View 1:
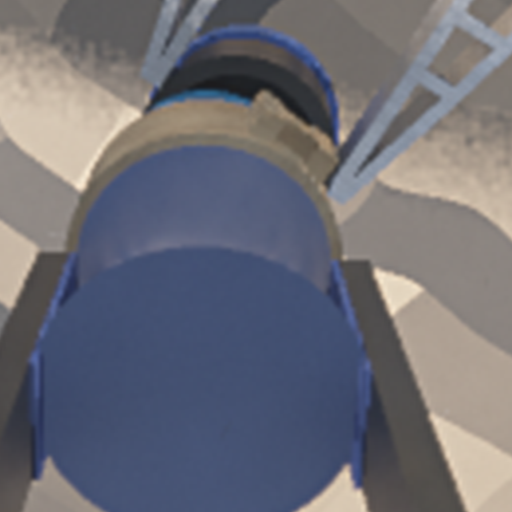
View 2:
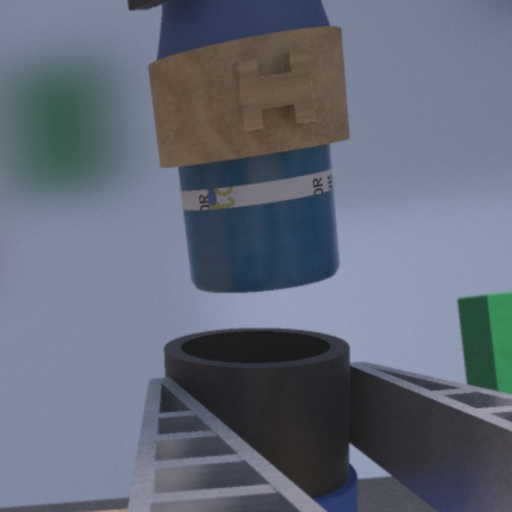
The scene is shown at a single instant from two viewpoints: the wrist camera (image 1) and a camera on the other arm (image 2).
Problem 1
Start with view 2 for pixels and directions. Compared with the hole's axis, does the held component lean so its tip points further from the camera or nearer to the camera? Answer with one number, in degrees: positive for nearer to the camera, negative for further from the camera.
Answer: -1.7
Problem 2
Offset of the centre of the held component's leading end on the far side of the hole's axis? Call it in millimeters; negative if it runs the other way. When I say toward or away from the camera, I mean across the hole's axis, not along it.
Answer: 3
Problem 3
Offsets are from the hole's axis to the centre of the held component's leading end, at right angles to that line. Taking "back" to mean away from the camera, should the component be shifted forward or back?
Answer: forward
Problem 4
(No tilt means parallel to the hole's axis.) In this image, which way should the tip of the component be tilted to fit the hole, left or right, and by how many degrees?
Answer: Left, 4.5 degrees
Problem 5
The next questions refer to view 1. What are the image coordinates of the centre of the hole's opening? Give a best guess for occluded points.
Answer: (235, 154)
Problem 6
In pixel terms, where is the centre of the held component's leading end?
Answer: (206, 172)
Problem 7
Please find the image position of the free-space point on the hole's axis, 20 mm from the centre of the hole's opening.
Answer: (228, 180)
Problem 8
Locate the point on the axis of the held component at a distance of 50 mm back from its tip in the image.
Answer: (203, 280)
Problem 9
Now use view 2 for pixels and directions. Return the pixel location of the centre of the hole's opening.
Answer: (253, 345)
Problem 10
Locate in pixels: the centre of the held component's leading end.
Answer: (264, 278)
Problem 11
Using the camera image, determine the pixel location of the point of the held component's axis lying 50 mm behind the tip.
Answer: (238, 21)
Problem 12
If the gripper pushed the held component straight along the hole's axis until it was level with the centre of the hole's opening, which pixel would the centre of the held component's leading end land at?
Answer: (265, 341)
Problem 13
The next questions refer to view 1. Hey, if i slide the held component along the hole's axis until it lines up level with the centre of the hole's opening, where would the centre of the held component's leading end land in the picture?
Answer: (212, 156)
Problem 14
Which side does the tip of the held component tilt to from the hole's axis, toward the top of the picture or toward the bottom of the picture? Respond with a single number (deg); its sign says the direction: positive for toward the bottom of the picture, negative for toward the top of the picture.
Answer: -2.5
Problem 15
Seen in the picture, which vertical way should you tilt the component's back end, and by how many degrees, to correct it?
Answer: Up, 2.5°
